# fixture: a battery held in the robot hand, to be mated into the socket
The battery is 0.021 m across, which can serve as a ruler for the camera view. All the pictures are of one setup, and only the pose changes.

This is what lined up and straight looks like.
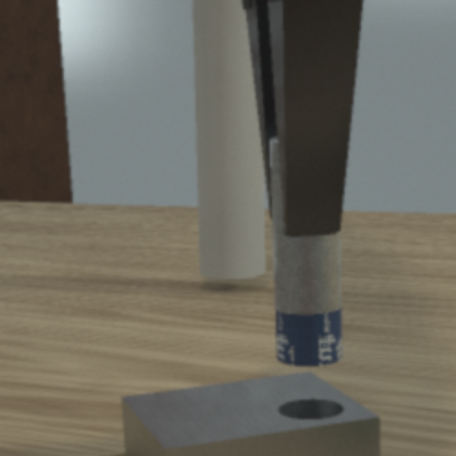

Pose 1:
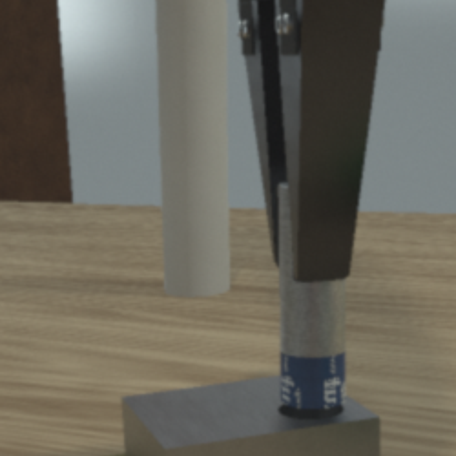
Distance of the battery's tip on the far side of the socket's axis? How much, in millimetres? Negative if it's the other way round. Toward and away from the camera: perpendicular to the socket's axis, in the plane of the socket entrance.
2
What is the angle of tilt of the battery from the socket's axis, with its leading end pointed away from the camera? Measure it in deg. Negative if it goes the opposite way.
-1
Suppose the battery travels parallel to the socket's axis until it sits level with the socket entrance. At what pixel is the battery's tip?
[313, 407]
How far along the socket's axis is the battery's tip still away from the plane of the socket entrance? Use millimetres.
2 mm

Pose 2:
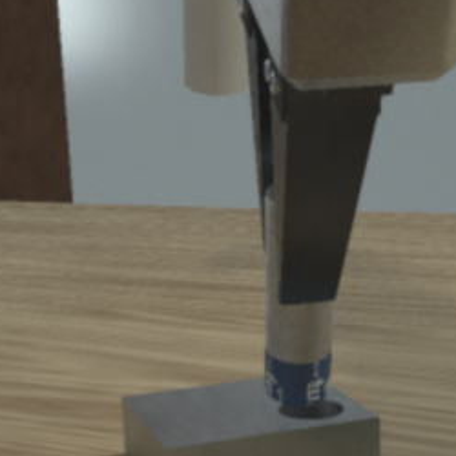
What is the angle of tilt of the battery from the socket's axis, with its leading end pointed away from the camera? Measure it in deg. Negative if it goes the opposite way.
21
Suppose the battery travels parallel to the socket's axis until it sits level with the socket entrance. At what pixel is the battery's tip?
[298, 409]
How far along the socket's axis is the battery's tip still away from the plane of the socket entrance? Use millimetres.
8 mm

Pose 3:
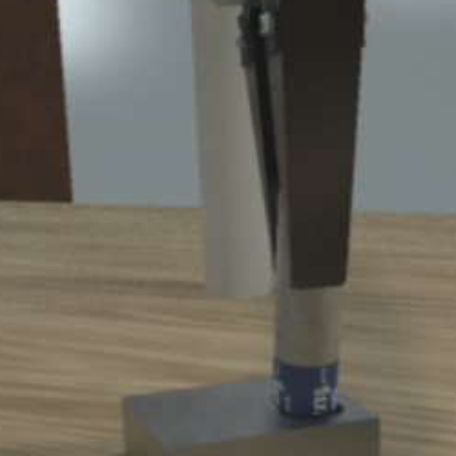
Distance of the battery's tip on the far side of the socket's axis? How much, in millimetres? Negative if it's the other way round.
3
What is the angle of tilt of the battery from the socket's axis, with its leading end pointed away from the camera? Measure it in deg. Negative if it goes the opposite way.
7
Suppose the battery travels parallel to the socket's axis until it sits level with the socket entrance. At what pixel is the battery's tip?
[304, 406]
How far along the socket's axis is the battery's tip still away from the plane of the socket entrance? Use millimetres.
1 mm

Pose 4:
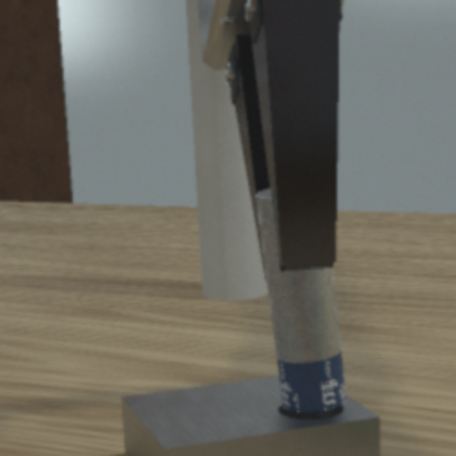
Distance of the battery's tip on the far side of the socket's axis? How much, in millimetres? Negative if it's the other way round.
4
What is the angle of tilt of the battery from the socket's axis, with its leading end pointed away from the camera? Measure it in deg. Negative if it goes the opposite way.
2
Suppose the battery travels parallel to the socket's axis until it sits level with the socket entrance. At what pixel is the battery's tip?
[314, 404]
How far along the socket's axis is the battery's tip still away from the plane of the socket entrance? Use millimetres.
1 mm

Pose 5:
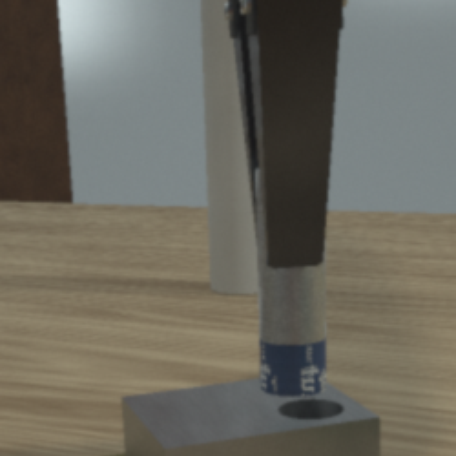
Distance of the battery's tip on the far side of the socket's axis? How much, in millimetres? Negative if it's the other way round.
-3
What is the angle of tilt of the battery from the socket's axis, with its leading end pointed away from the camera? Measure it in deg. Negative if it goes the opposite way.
0
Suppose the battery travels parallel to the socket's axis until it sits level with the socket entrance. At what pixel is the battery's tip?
[294, 412]
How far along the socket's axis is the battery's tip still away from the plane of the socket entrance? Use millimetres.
8 mm

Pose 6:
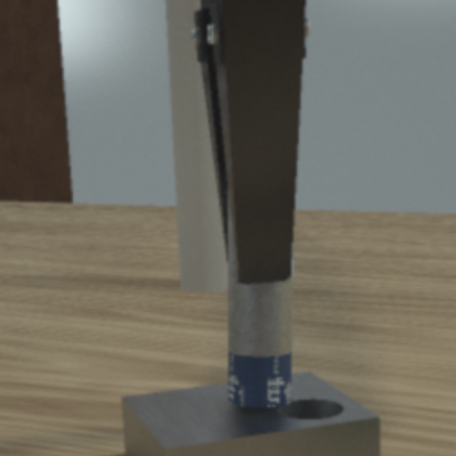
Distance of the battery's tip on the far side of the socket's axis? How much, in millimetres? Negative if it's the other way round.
7
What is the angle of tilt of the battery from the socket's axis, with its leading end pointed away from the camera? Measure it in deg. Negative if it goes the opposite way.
-4
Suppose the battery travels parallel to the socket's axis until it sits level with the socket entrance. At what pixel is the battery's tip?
[259, 403]
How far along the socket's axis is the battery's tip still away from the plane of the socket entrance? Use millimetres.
1 mm

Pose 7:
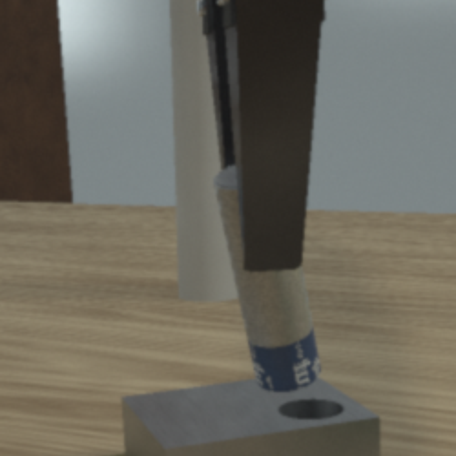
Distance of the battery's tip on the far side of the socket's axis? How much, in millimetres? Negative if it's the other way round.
-1
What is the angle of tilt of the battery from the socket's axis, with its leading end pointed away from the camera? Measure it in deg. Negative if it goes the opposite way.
15
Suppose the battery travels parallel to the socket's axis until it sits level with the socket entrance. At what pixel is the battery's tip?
[289, 410]
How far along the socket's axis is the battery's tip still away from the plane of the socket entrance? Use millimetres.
12 mm
